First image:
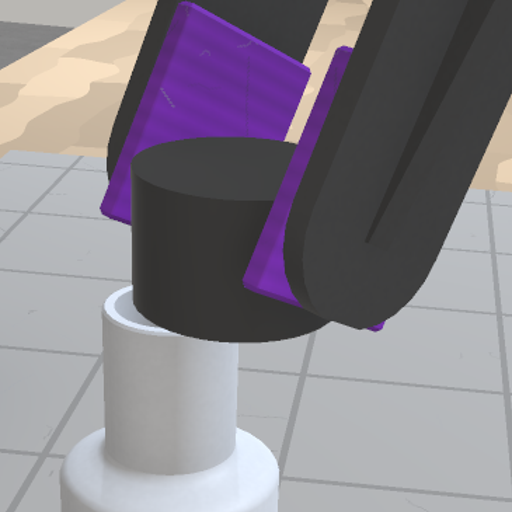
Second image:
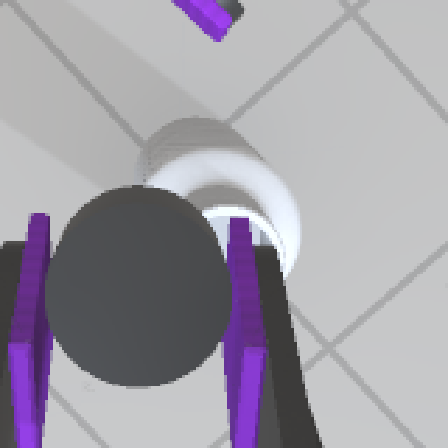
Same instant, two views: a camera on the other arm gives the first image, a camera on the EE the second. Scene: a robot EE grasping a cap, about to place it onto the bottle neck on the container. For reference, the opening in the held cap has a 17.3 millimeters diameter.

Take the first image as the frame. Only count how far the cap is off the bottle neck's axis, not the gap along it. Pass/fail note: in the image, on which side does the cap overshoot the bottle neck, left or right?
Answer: Right
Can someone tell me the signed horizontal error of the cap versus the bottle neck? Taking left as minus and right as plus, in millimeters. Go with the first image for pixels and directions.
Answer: +7.2 mm
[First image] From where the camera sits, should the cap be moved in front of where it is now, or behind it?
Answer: behind
